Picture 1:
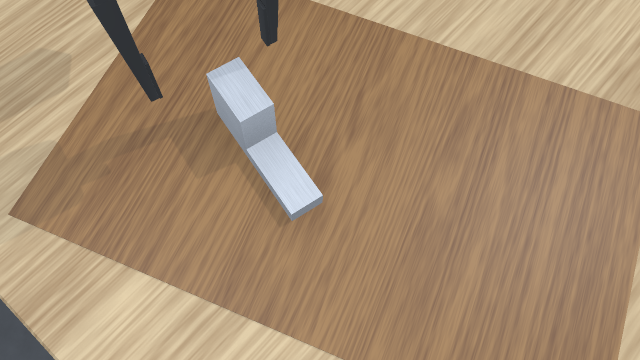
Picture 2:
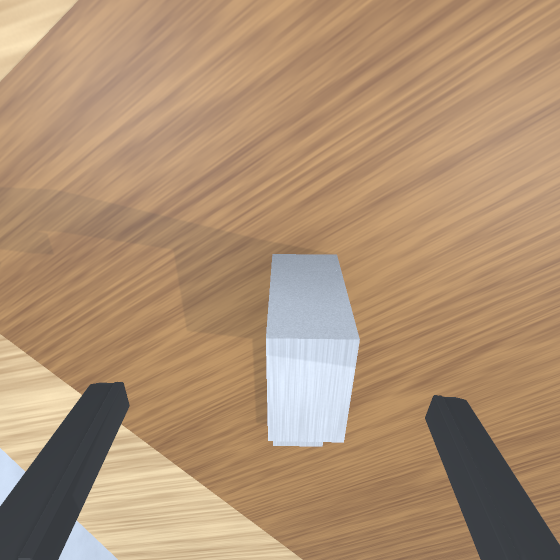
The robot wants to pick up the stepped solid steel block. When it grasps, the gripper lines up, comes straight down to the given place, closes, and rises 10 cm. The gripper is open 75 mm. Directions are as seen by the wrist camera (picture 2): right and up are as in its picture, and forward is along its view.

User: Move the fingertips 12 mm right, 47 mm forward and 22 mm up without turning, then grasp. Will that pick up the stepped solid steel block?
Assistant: Yes

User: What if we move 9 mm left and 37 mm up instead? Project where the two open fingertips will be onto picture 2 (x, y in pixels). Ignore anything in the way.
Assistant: (90, 244) and (390, 257)

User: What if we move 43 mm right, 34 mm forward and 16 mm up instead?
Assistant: (293, 313) and (509, 323)
